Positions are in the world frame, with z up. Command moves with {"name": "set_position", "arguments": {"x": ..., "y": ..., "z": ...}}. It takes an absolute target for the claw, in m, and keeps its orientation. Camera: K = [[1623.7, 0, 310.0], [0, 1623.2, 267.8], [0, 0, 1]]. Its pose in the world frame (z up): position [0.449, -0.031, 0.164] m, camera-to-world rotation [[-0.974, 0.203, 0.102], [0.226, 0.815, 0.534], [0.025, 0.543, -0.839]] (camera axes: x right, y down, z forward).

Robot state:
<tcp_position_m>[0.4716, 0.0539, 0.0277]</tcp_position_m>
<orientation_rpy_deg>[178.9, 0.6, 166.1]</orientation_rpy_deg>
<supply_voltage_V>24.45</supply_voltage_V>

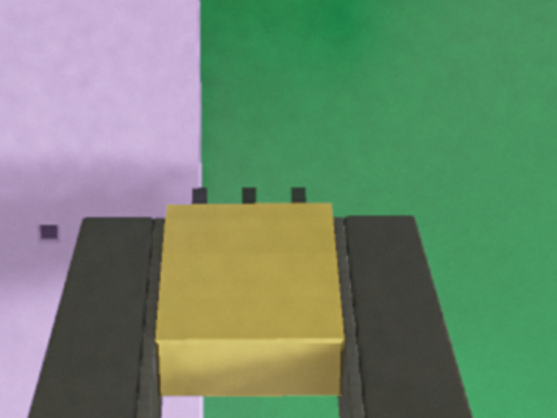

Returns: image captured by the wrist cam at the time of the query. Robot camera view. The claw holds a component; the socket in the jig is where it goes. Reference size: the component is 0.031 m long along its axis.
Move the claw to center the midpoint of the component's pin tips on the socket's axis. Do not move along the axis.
{"name": "set_position", "arguments": {"x": 0.4912, "y": 0.0603, "z": 0.0277}}
